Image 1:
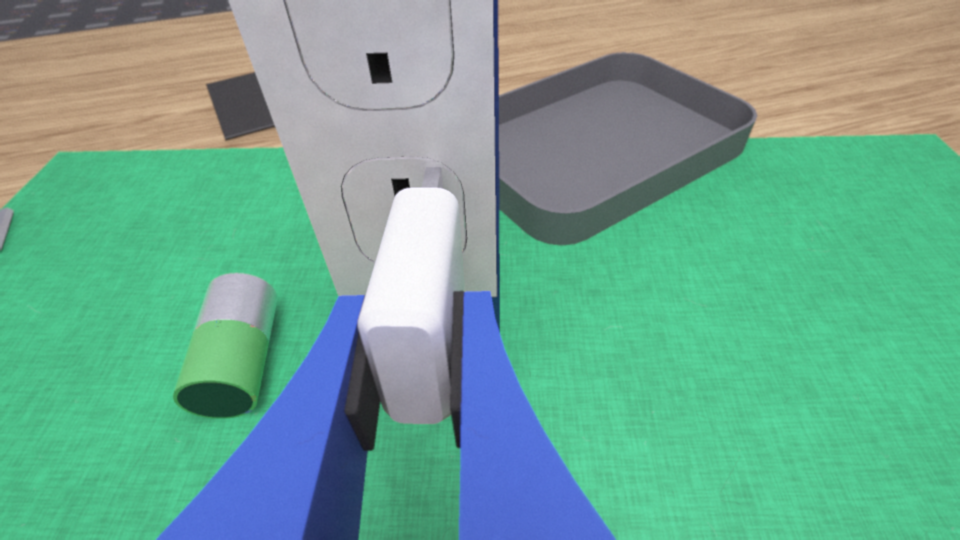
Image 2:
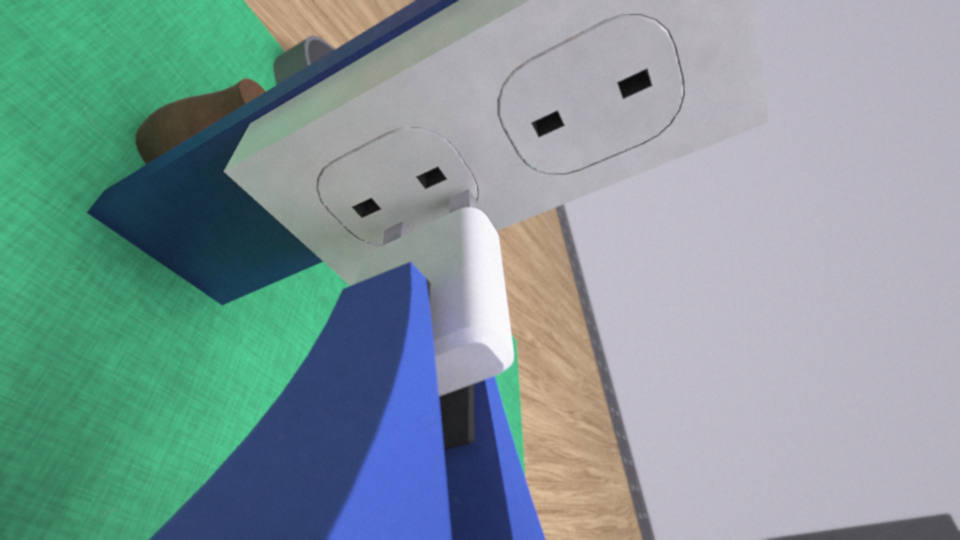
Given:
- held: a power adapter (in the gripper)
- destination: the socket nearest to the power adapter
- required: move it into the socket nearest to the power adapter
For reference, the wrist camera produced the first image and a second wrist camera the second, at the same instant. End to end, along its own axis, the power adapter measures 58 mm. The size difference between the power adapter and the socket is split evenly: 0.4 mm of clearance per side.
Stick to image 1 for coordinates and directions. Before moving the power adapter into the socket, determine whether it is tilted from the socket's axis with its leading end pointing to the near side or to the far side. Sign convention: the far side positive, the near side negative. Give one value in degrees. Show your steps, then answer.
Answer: Leading end at (438, 209)
50 mm back along its center line: (414, 347)
If it were straight, that would be at (429, 357)
The difference has a component of 8.1 px to the near side
At about 2.6 px/mm, that's 8.1 / 2.6 = 3.1 mm
Its tail end leans asin(3.1 / 50) = 4° that way, so its leading end points to the far side
Final answer: +4
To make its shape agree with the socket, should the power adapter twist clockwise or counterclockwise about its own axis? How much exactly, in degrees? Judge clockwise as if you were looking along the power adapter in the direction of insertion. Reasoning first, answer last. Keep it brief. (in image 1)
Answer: Across its leading end, its midline runs from (431, 209) to (445, 209)
Matched to the socket, that would run from (431, 209) to (445, 209)
So it's rolled about 0°
Final answer: 0°
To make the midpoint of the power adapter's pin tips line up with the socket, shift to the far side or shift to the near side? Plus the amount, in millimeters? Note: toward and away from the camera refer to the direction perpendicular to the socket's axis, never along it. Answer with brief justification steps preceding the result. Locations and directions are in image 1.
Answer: Image 1: leading end at (438, 209), socket at (407, 219)
Image 2: leading end at (429, 213), socket at (398, 193)
Let g be the gap along the axis, d the offset away from image 1's camera, and s the offset to the right in image 1
s ≈ 8.7 mm
In image 1 it looks -3.9 mm out along the axis: 0.66 g + 0.75 d - 0.03 s = -3.9
In image 2 it looks 9.6 mm across the axis (right is positive): -0.86 d + 0.51 s = 9.6
Solving: g = 1.3 mm, d = -6.0 mm
Final answer: far side, 6.0 mm
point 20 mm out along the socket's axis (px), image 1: (400, 268)
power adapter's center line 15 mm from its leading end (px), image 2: (428, 246)
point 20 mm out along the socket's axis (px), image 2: (390, 242)
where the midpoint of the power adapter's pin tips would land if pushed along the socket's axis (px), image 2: (429, 211)
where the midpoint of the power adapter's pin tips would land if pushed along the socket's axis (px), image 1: (438, 206)
